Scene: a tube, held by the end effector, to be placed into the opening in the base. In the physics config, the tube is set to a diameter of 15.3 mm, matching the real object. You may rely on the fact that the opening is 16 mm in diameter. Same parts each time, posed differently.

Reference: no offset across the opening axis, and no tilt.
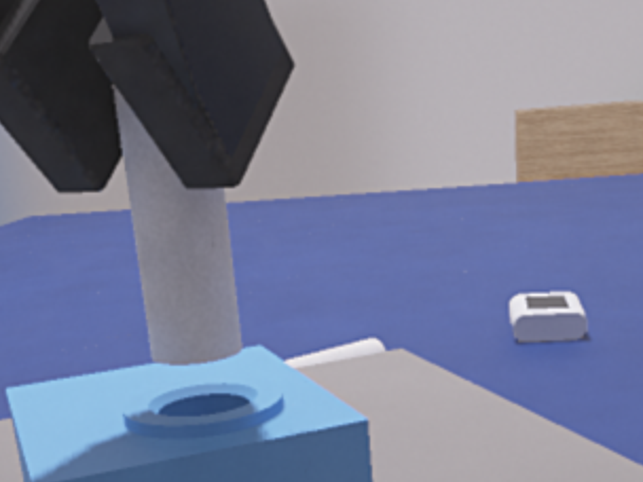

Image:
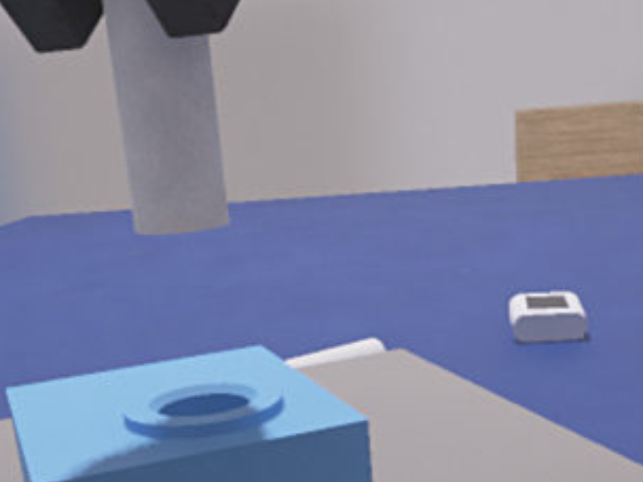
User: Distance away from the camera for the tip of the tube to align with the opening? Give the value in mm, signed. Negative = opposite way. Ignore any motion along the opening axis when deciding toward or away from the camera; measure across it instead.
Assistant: -0.3
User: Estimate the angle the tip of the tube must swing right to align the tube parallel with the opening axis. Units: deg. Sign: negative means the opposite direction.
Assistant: 0
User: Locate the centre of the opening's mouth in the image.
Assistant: (203, 399)
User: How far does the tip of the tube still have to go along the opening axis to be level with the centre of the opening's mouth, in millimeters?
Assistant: 29.5 mm

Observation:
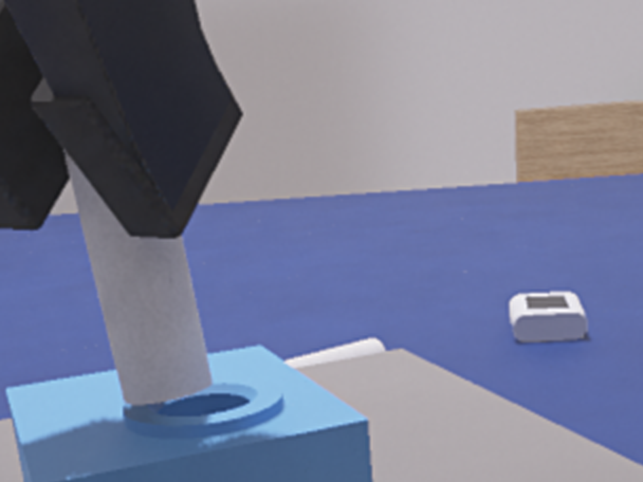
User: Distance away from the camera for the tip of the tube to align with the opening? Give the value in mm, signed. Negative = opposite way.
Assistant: +1.4
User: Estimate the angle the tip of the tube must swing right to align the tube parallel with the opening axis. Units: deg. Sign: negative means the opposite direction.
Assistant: -5
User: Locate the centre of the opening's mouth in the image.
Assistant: (203, 399)
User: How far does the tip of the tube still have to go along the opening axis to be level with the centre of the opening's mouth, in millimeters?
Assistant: 2.6 mm

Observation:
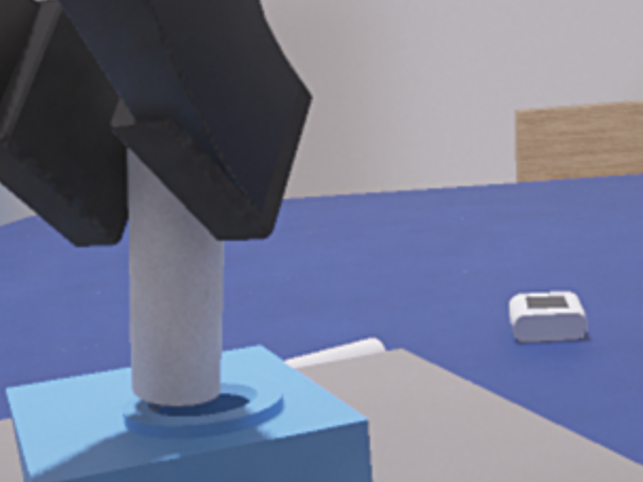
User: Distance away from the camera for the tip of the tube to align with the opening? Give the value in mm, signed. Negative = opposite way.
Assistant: -1.9
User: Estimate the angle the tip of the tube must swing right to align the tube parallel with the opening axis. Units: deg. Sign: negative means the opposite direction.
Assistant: +7
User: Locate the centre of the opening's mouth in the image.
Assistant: (203, 399)
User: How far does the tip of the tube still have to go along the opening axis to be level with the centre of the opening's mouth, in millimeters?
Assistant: 1.9 mm

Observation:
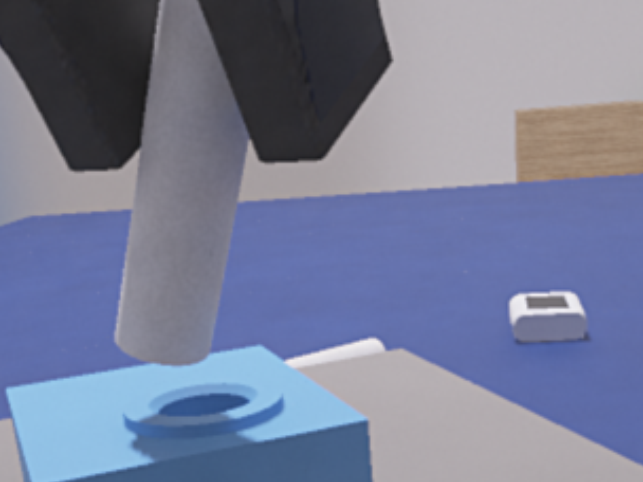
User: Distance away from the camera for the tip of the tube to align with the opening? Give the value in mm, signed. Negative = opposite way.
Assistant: +6.2
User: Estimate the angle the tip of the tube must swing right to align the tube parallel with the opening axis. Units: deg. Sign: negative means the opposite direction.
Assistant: +15
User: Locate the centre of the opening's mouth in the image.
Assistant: (203, 399)
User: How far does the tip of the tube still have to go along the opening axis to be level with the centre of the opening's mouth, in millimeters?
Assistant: 11.9 mm

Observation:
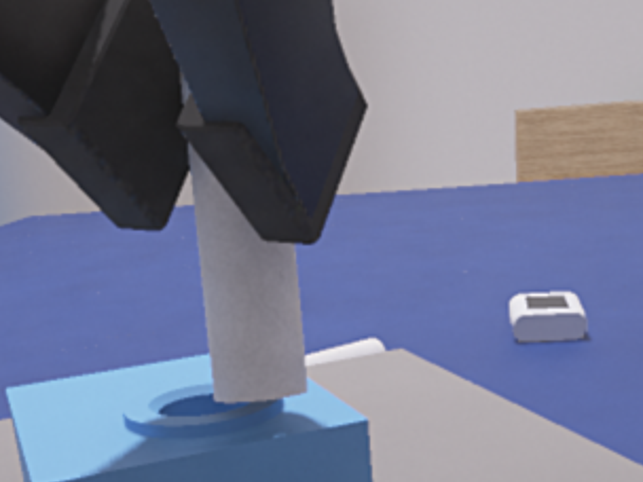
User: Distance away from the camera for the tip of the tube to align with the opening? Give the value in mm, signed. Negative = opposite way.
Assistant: +10.3
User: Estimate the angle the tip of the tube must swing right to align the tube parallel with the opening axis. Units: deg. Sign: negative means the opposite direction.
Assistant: +1
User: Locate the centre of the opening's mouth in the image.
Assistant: (203, 399)
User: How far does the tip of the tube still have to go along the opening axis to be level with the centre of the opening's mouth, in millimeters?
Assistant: 2.6 mm

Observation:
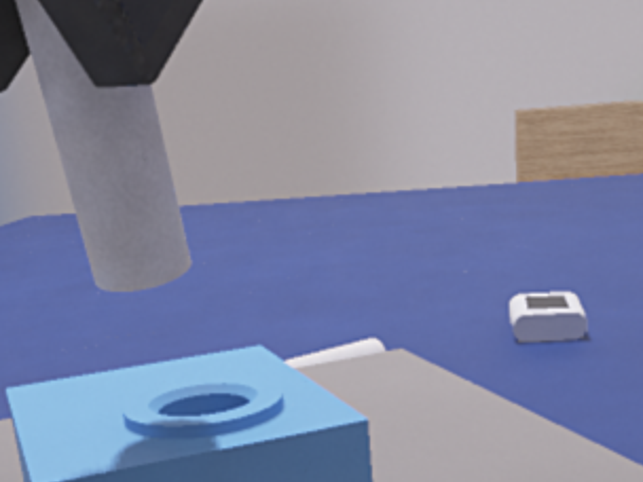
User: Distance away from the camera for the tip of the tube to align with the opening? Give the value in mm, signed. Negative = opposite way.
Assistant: +6.8
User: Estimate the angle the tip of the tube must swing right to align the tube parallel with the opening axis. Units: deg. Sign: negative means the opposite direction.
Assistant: -6
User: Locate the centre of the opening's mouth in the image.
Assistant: (203, 399)
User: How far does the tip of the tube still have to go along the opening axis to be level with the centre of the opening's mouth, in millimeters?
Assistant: 24.0 mm
